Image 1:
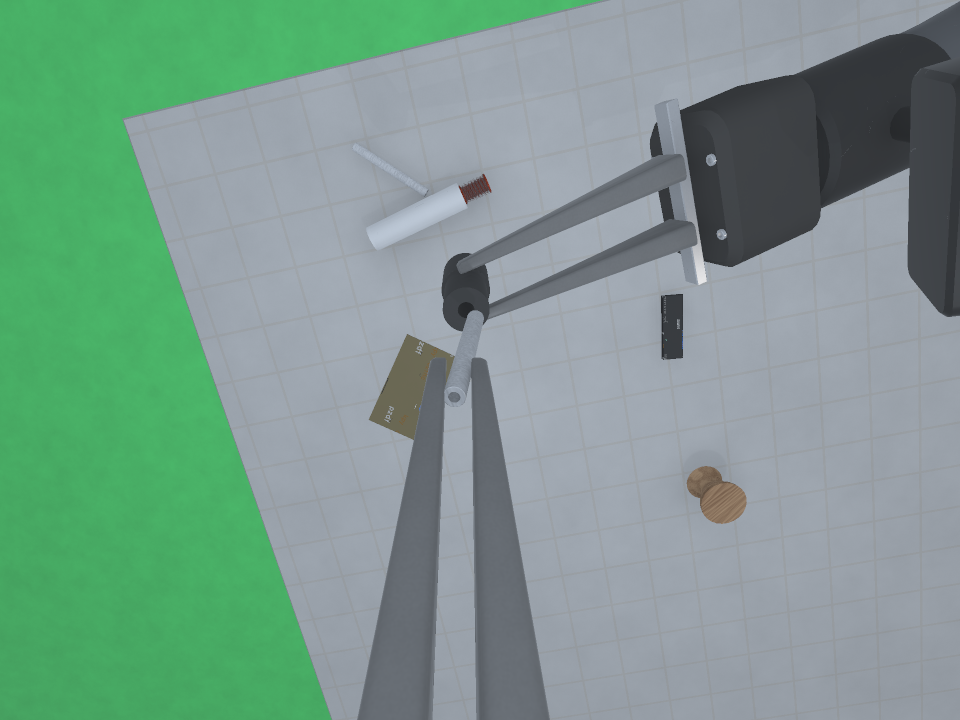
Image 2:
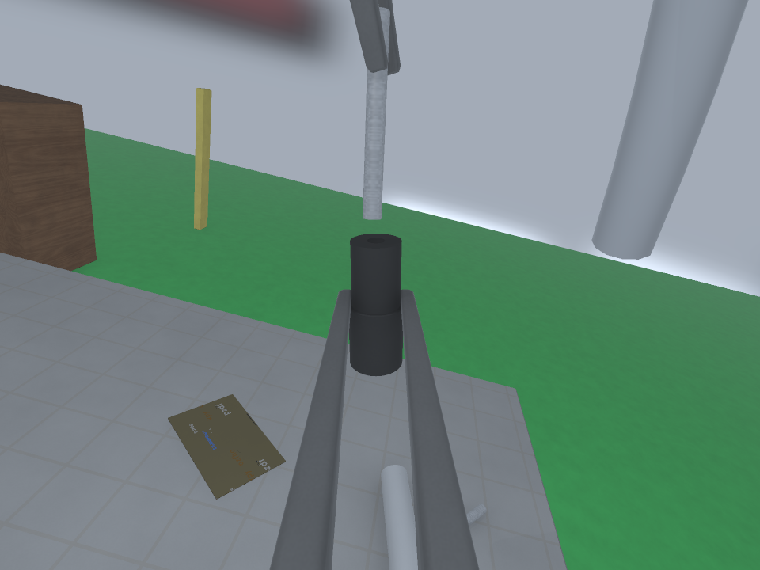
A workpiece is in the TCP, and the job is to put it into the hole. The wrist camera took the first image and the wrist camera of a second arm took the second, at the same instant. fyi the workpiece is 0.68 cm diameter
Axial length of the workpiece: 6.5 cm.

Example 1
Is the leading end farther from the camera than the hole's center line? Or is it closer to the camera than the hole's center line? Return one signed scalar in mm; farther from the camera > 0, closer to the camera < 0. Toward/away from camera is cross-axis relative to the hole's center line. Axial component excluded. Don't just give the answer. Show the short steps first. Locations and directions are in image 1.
Image 1: leading end at [475, 318], hole at [466, 310]
Image 2: leading end at [372, 218], hole at [375, 240]
Let g be the gap along the axis, d the offset away from image 1's camera, and s the offset to the right in image 1
s ≈ 3.8 mm
In image 1 it looks 3.3 mm out along the axis: 0.34 g + 0.94 d - 0.02 s = 3.3
In image 2 it looks 8.0 mm out along the axis: 0.96 g + 0.09 d - 0.27 s = 8.0
Solving: g = 9.4 mm, d = 0.2 mm
Final answer: 0.2
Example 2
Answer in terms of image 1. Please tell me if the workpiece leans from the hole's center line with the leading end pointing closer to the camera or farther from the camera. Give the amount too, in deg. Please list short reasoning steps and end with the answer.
Leading end at [475, 318]
50 mm back along its center line: [460, 373]
If it were straight, that would be at [479, 373]
The difference has a component of 0.7 px closer to the camera
At about 2.81 px/mm, that's 0.7 / 2.81 = 0.2 mm
Its rear end leans asin(0.2 / 50) = 0° that way
Final answer: 0°
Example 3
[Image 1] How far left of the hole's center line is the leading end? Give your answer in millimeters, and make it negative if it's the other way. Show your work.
Leading end at [475, 318], hole at [466, 310]
Gap along the axis ≈ 9.4 mm
Pushed straight in, it lands at [475, 310]
Its miss has a component of 8.9 px right
Scale that way ≈ 2.36 px/mm
Offset = 8.9 / 2.36 = 3.8 mm
Final answer: -3.8
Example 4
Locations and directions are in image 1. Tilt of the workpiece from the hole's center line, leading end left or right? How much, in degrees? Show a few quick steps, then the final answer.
Leading end at [475, 318]
50 mm back along its center line: [460, 373]
If it were straight, that would be at [479, 373]
The difference has a component of 18.5 px left
At about 3.15 px/mm, that's 18.5 / 3.15 = 5.9 mm
Its rear end leans asin(5.9 / 50) = 7° that way, so its leading end points right
Final answer: right, 7°
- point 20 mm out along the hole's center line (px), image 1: [466, 327]
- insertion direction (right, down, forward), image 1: [-0.03, -0.44, 0.90]
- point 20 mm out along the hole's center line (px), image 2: [375, 187]
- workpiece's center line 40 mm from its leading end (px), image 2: [376, 98]
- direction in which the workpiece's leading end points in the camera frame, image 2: [-0.04, 0.95, 0.29]
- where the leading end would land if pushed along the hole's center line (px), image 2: [372, 243]
